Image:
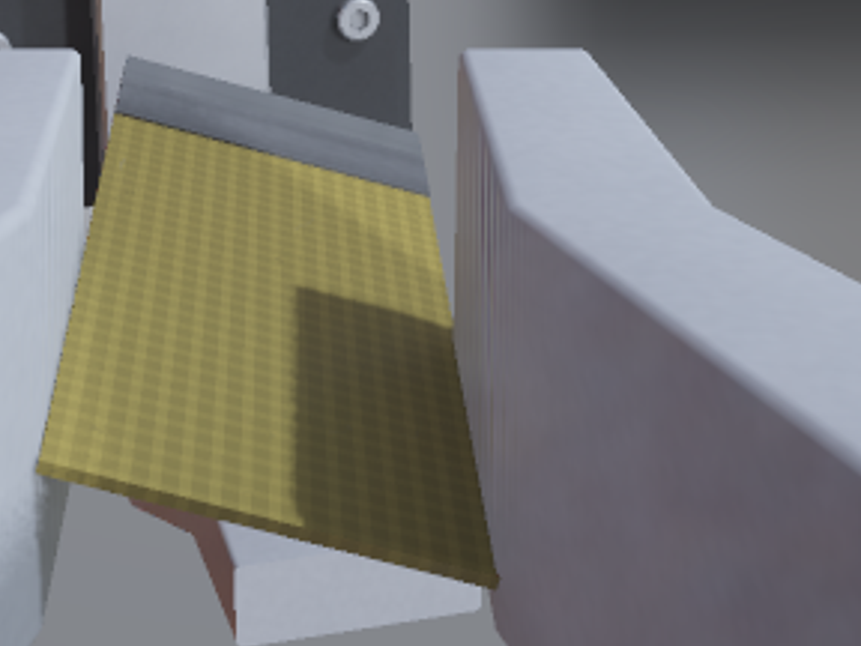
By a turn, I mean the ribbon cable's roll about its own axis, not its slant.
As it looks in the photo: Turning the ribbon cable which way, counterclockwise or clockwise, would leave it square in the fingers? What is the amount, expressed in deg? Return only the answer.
15.8° counterclockwise
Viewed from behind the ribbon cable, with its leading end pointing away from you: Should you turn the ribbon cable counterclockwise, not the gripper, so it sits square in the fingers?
Yes
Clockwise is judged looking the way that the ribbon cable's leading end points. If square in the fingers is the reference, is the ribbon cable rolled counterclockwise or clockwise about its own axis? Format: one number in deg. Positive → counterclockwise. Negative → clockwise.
-15.8
